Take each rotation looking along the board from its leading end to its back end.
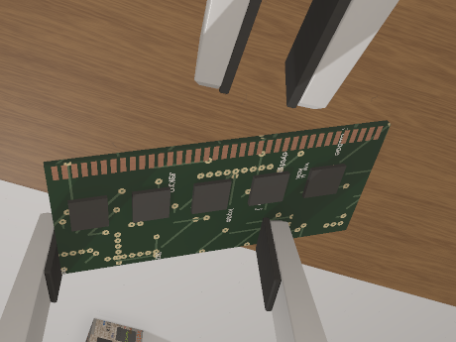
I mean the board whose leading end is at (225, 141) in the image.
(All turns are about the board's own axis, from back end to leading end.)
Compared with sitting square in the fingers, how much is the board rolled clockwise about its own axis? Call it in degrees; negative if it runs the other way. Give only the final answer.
-14
